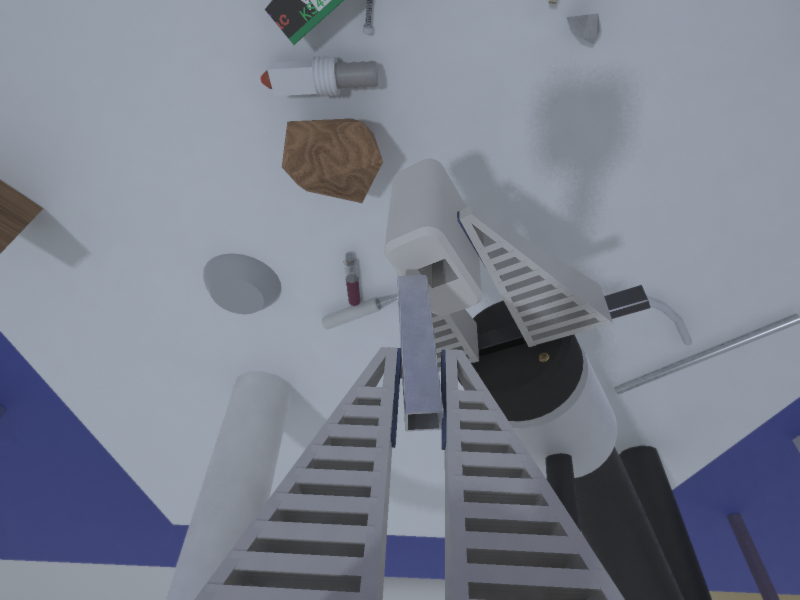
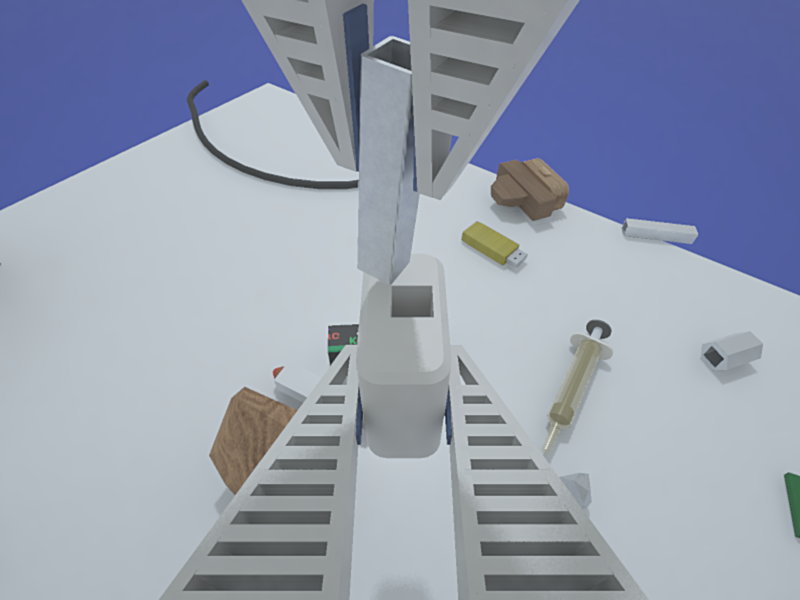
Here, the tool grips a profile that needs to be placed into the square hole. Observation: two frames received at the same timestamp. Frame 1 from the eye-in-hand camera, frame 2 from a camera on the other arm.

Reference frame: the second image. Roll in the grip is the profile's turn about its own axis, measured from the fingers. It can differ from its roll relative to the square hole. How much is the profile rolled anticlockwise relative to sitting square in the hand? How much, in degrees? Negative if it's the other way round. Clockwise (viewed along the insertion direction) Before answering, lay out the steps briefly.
Across its tip, its midline runs from [367, 256] to [401, 273]
Square in the fingers, that would run from [367, 256] to [401, 273]
So it's rolled about 0°
So: 0
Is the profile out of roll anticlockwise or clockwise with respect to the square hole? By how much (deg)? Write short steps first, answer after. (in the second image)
Across its tip, its midline runs from [367, 256] to [401, 273]
Matched to the square hole, that would run from [363, 263] to [403, 265]
So it's rolled about 30° clockwise
So: Clockwise, 30°
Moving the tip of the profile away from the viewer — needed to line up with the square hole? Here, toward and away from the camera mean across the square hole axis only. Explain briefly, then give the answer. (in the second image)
The second image: tip at [383, 264], square hole at [412, 301]
The first image: tip at [412, 286], square hole at [438, 274]
Let g be the gap along the axis, d the offset away from the second image's camera, and s the offset to the right in the second image
s ≈ -7.0 mm
In the second image it looks 9.0 mm out along the axis: 0.65 g + 0.76 d + 0.03 s = 9.0
In the first image it looks 4.0 mm out along the axis: 0.69 g - 0.63 d - 0.34 s = 4.0
Solving: g = 7.5 mm, d = 5.7 mm
So: No
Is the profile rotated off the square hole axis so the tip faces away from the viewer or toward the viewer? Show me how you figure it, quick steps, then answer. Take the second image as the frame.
Tip at [383, 264]
50 mm back along its center line: [401, 58]
If it were straight, that would be at [373, 51]
The difference has a component of 5.1 px toward the viewer
At about 2.41 px/mm, that's 5.1 / 2.41 = 2.1 mm
Its rear end leans asin(2.1 / 50) = 2° that way, so its tip points away from the viewer
So: Away
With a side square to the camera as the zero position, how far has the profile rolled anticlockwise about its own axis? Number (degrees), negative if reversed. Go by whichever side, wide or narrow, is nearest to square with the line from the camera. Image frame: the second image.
-28
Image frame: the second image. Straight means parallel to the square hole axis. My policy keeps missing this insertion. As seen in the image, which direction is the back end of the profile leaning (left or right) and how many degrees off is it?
Right, 5 degrees
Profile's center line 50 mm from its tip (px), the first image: [423, 419]
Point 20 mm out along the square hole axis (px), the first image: [438, 317]
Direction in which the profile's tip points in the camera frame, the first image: [-0.05, -0.72, 0.69]
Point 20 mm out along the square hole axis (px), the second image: [413, 242]
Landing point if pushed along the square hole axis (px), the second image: [384, 285]
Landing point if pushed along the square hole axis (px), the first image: [412, 270]
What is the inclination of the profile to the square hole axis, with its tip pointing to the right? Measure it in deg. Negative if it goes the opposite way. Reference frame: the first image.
-6
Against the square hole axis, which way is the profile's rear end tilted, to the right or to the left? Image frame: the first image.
Right
